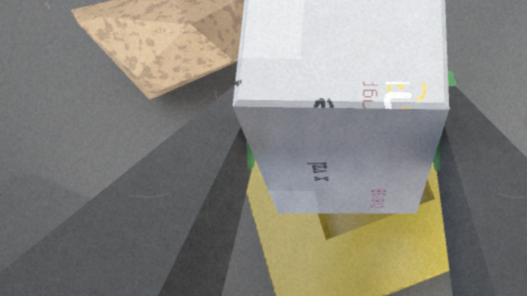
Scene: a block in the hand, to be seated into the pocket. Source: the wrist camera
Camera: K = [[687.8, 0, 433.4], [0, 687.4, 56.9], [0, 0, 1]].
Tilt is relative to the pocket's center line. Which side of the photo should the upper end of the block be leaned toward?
The left.

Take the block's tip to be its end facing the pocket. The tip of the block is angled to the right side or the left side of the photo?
It is angled to the left side.

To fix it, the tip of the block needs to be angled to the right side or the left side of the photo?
It needs to be angled to the right side.

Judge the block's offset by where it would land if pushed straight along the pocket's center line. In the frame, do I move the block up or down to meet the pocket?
up

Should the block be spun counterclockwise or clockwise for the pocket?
Counterclockwise

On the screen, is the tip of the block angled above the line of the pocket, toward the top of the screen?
No

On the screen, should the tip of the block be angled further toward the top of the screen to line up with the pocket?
Yes

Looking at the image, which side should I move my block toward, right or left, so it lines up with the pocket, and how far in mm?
Left, 2.3 mm

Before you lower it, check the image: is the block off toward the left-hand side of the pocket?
No
